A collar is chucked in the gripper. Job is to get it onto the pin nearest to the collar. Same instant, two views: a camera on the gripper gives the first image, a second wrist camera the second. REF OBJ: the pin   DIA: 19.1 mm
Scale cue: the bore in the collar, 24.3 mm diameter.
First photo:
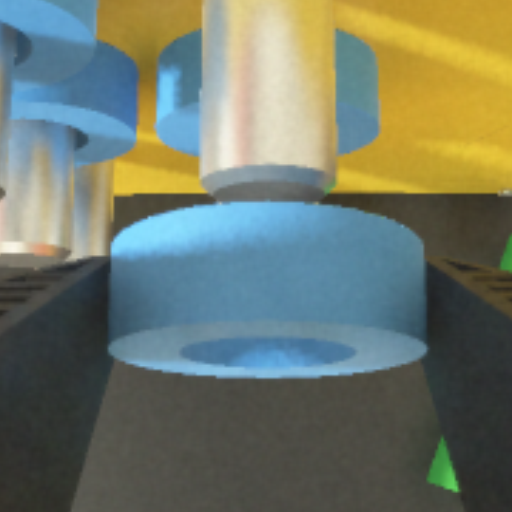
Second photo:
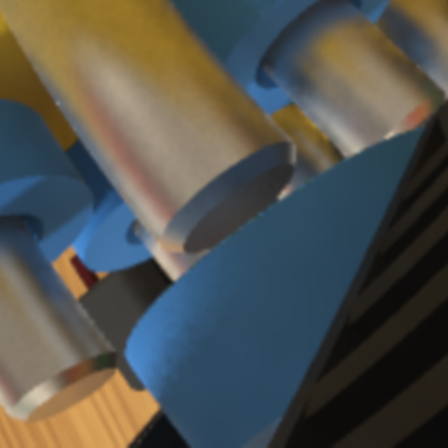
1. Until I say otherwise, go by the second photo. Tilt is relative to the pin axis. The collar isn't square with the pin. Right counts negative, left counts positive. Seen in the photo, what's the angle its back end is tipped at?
3.5°

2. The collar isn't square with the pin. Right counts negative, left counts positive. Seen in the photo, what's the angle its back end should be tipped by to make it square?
-3.5°

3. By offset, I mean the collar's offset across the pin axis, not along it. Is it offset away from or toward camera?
Away

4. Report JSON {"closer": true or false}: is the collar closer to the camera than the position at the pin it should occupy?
{"closer": false}

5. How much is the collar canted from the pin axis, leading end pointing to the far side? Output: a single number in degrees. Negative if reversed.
4.2

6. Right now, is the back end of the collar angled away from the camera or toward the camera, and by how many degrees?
Toward the camera, 4.2 degrees

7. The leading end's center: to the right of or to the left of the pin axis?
right
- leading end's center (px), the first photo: [267, 252]
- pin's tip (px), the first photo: [269, 195]
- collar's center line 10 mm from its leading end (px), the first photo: [267, 322]
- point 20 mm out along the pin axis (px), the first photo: [269, 339]
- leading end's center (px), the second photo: [296, 258]
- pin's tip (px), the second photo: [240, 210]
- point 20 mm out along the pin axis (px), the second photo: [371, 346]
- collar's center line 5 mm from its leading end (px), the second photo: [326, 292]
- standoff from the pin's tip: 7.6 mm
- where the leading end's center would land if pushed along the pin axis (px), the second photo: [250, 207]
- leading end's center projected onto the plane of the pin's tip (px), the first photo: [267, 199]
